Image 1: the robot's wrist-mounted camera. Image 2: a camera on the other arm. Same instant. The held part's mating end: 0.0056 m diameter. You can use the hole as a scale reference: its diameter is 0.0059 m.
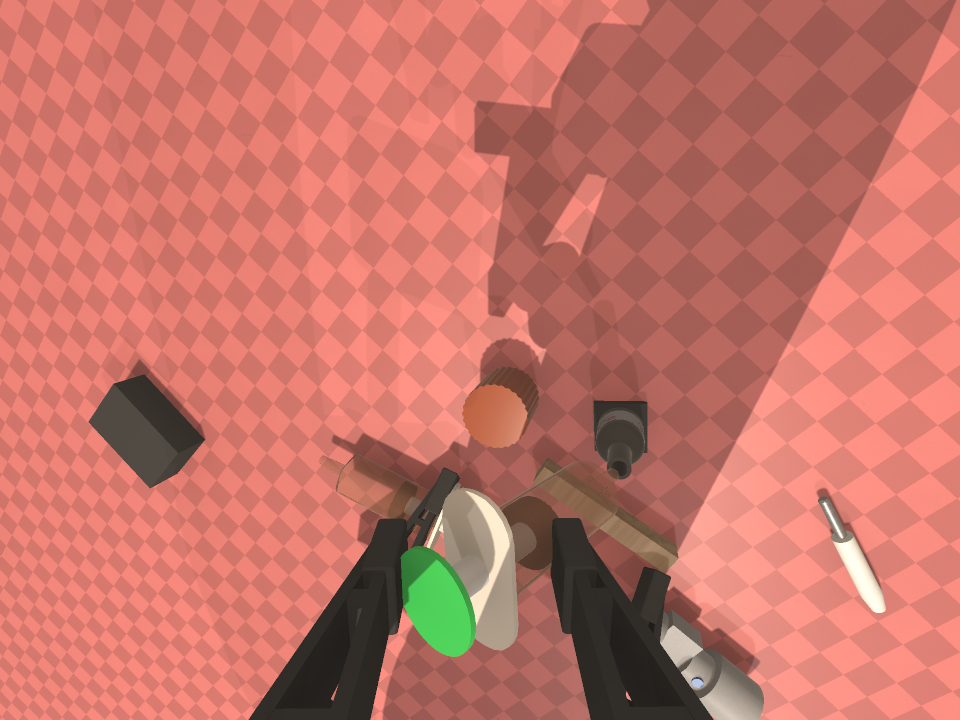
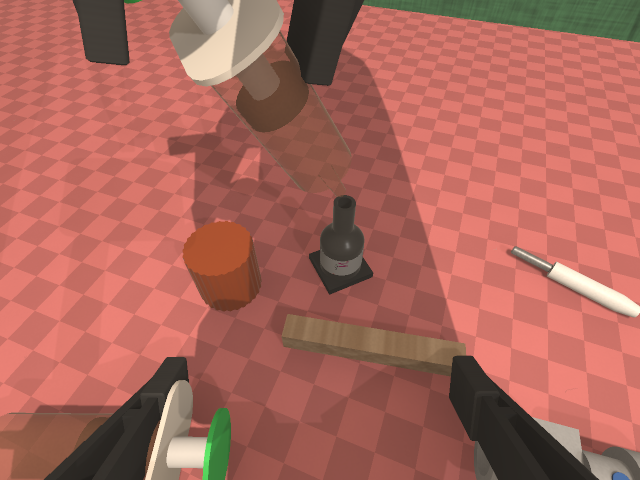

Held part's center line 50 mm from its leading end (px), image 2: [265, 87]
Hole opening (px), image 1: [619, 468]
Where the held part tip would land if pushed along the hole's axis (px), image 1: [613, 466]

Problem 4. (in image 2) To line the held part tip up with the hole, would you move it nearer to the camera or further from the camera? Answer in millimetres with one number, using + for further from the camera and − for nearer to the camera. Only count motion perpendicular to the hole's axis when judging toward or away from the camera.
0.4
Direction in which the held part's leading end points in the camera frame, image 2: [0.43, 0.44, 0.79]
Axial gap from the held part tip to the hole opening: 5.9 mm

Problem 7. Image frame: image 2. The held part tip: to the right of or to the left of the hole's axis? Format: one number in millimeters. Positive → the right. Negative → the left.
-1.8

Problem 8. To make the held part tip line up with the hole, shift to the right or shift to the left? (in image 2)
Right
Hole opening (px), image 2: [344, 202]
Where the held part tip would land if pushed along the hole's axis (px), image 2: [339, 203]
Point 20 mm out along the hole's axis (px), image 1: [618, 496]
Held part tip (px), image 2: [340, 192]
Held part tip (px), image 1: [613, 474]
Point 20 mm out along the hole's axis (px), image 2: [347, 160]

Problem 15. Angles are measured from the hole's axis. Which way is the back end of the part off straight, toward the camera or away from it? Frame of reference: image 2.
Toward the camera, by 12°.
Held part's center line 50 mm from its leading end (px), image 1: [524, 537]

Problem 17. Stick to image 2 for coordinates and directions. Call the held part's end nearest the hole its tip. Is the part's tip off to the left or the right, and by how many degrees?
The right, 24°

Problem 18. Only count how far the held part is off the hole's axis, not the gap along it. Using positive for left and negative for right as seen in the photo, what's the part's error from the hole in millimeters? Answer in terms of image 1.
+1.8 mm
